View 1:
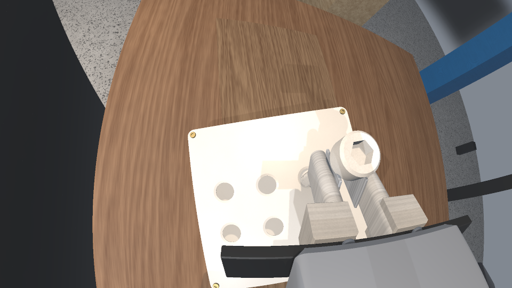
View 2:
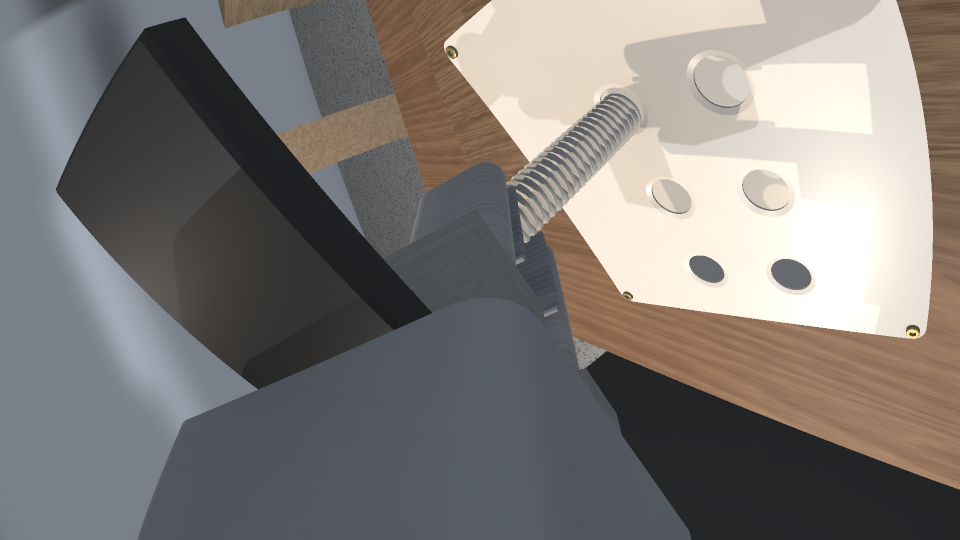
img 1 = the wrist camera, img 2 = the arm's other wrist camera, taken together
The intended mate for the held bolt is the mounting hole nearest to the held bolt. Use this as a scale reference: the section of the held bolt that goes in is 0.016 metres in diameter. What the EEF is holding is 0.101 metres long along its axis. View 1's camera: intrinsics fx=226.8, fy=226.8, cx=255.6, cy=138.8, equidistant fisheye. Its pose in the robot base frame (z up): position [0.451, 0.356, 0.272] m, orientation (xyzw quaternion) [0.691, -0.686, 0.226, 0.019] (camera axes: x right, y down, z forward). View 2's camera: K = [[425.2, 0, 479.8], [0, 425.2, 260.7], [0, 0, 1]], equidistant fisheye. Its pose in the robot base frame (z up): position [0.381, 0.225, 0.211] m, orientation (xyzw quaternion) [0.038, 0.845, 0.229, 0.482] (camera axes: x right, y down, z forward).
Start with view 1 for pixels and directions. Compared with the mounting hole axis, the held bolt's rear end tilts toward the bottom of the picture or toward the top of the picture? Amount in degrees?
Up, 3 deg
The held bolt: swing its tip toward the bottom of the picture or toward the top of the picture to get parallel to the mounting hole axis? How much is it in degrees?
Up, 3 deg
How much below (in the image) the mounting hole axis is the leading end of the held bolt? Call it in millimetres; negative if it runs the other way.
2
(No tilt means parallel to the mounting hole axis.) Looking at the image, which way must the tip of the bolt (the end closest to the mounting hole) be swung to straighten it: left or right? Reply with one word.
right
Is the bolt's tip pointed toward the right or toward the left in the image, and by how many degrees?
Toward the left, 3°
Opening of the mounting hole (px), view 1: [308, 177]
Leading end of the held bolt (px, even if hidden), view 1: [309, 178]
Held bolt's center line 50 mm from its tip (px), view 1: [328, 169]
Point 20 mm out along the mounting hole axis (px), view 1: [313, 175]
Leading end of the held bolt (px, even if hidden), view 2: [622, 113]
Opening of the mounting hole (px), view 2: [620, 110]
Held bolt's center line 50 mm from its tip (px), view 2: [527, 202]
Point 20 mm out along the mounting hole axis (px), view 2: [592, 143]
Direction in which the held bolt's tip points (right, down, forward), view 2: [0.68, -0.66, 0.31]
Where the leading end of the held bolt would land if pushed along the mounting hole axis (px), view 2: [624, 110]
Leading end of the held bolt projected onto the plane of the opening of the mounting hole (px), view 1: [308, 179]
